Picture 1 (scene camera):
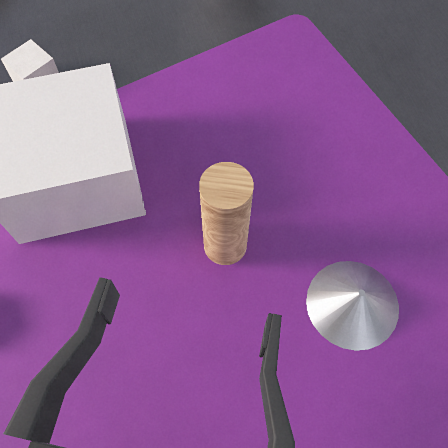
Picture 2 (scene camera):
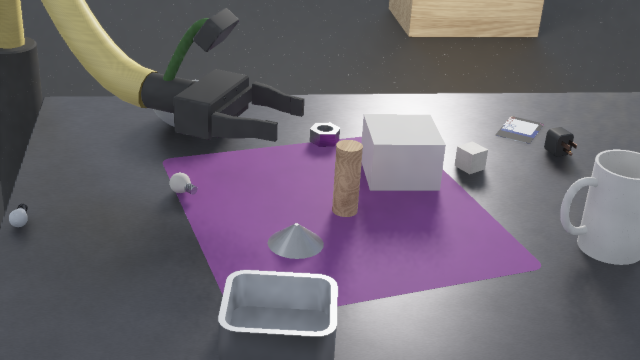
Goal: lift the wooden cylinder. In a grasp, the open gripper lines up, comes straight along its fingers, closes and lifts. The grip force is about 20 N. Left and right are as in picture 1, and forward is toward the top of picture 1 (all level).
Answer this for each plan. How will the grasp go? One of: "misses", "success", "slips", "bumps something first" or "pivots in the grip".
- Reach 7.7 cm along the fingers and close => misses
